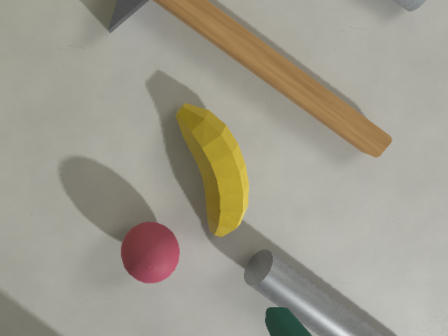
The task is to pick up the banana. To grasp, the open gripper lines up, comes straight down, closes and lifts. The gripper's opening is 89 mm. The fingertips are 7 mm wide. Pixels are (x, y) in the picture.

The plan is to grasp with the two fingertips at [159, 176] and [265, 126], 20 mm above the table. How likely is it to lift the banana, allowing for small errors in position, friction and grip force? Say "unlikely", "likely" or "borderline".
borderline
